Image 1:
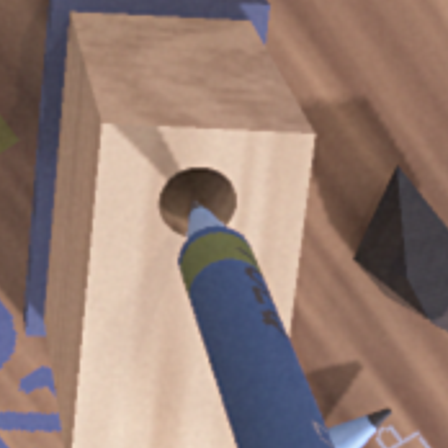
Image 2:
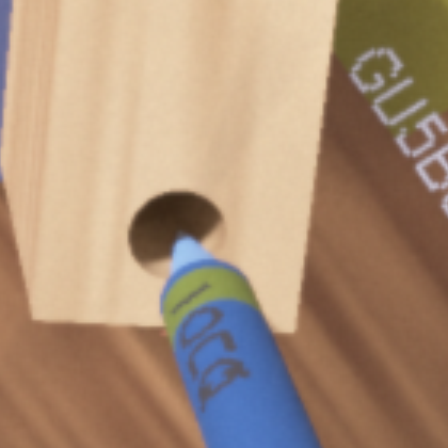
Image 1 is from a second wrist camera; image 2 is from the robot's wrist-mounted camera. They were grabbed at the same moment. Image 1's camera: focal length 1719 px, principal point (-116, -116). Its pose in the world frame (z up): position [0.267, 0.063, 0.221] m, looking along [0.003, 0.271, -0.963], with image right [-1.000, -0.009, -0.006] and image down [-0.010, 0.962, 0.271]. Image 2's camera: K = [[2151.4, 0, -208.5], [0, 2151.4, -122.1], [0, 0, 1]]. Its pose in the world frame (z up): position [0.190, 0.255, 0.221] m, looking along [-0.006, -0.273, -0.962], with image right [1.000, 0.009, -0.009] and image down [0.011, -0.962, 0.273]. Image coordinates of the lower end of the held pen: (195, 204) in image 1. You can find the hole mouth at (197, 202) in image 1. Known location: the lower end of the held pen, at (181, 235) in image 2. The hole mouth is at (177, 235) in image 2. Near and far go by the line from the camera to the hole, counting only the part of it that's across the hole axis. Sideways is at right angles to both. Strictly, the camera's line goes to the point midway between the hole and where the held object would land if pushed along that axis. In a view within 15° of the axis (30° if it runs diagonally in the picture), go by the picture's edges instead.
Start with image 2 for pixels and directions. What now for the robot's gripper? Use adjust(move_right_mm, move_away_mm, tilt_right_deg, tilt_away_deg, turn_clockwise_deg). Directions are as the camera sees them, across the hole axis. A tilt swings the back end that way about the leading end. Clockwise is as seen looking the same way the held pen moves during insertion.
adjust(-0.4, 0.0, 0, 0, 0)
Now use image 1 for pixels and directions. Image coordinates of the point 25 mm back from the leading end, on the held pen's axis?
(231, 303)
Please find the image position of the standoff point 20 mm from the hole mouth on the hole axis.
(227, 280)
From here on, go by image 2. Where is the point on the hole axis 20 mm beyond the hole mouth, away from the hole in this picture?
(212, 329)
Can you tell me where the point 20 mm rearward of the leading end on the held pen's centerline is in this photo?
(217, 328)
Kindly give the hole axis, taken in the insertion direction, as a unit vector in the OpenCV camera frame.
[0.01, -0.27, 0.96]
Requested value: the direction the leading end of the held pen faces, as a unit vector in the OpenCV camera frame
[0.01, -0.27, 0.96]
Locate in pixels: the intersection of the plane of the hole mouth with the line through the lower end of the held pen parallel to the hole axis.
(180, 234)
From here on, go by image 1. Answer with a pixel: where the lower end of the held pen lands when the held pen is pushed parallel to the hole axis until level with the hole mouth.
(194, 203)
